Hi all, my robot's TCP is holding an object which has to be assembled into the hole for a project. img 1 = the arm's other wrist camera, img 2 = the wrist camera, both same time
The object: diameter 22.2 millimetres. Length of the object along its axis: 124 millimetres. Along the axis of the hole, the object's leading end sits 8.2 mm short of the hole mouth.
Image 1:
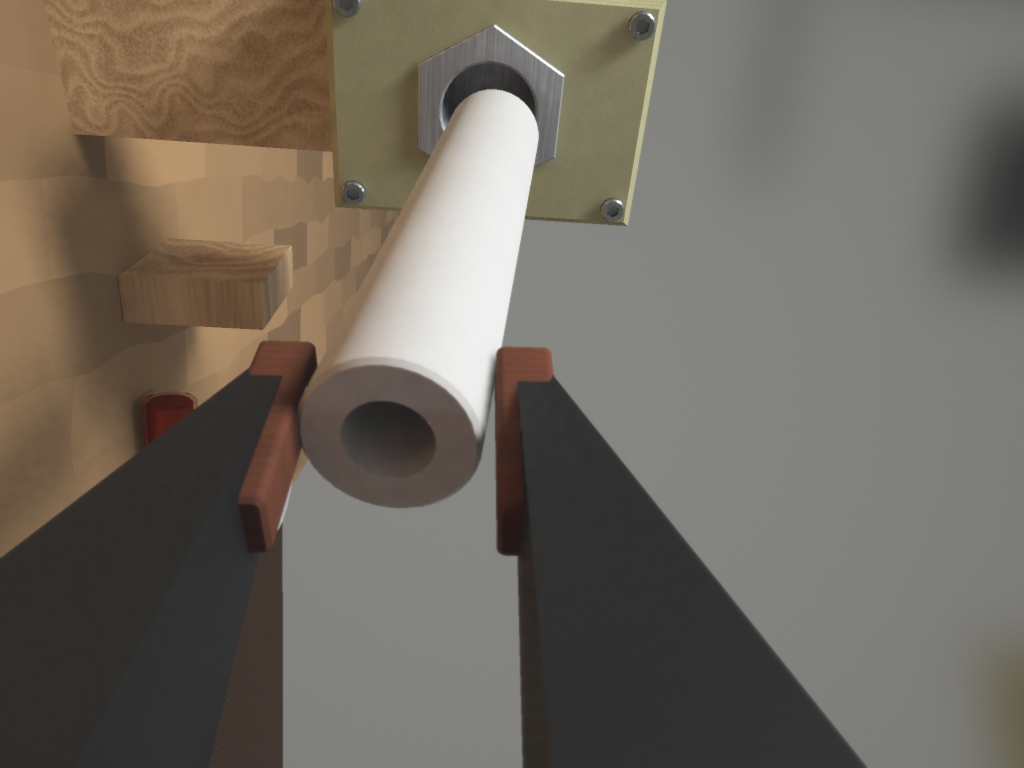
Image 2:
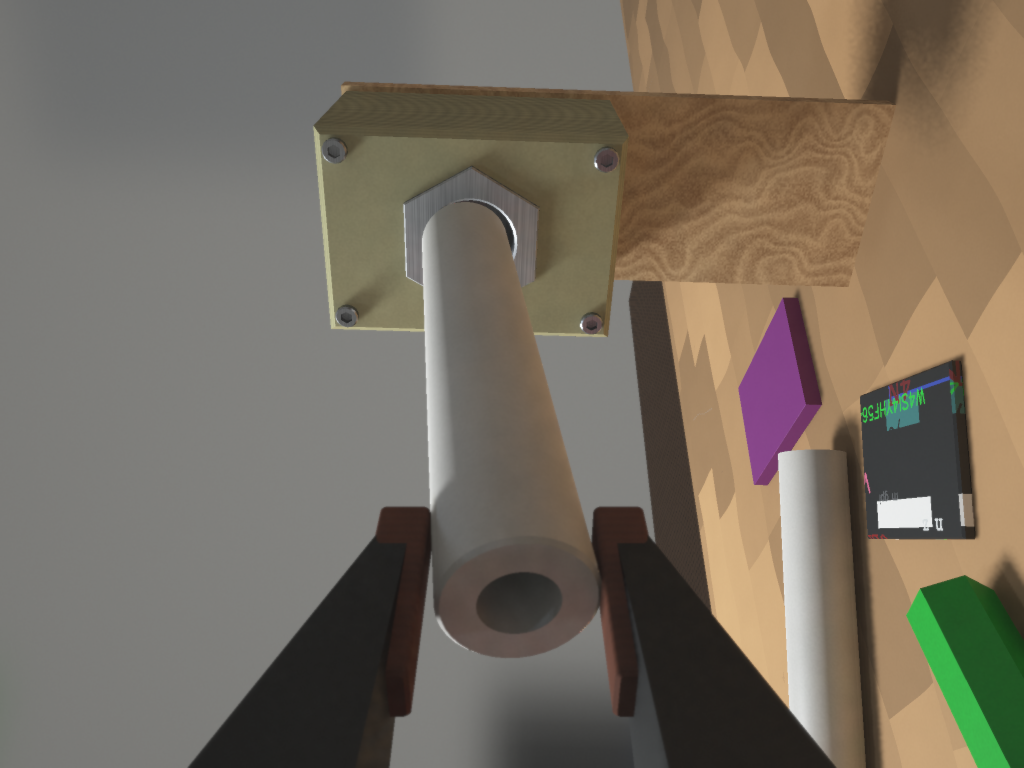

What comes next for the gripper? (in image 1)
Tilt the object's rear end 6° right, pivoting on its tip. Shift the object 1 mm left and 3 mm toward the camera. Then slide it straight in.
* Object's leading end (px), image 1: (493, 136)
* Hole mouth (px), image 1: (489, 113)
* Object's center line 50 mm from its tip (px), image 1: (467, 210)
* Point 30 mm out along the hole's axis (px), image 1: (489, 153)
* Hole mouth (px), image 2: (471, 243)
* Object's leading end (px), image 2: (464, 243)
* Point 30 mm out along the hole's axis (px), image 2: (465, 287)
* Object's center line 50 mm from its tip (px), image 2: (478, 333)
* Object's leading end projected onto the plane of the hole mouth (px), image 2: (466, 232)
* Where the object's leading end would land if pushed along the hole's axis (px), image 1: (493, 125)
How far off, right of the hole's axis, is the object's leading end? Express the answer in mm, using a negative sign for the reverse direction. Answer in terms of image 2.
-2
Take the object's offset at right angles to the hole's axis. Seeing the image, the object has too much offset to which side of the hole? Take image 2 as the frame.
The left
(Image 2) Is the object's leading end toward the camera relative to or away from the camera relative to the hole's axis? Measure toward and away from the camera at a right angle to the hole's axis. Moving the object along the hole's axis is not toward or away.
Toward
